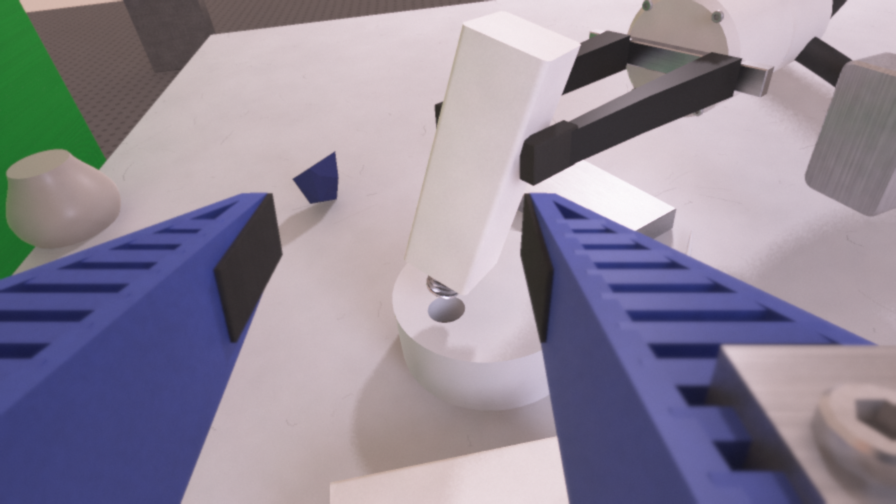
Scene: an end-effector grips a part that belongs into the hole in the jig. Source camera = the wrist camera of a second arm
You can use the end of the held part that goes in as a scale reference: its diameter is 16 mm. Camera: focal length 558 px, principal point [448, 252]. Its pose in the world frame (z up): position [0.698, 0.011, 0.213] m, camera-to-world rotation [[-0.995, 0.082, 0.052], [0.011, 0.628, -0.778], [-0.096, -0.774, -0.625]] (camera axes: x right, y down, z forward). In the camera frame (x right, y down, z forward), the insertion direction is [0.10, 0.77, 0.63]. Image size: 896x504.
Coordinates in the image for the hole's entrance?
[446, 309]
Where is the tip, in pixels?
[442, 287]
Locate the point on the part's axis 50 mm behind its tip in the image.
[472, 194]
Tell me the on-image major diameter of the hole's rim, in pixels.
38 px
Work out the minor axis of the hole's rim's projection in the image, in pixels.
27 px
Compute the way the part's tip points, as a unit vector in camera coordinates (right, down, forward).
[-0.23, 0.75, 0.62]
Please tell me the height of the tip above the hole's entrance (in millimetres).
13.4 mm
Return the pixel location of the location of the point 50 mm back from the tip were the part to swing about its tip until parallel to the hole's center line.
[429, 192]
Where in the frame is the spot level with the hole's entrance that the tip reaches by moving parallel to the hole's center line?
[445, 308]
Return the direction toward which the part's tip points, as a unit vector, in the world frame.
[0.33, -0.01, -0.95]
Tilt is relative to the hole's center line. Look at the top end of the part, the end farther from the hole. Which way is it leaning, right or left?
Right
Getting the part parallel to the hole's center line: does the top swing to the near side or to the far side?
far side
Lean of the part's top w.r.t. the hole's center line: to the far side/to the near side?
near side
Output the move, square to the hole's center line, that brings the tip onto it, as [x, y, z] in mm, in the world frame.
[-0.2, 0.3, 0.0]
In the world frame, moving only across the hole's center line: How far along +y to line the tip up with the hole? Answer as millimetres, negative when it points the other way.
+0.3
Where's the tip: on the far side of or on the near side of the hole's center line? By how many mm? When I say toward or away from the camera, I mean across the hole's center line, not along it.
far side, 0.3 mm
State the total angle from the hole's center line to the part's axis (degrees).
19°
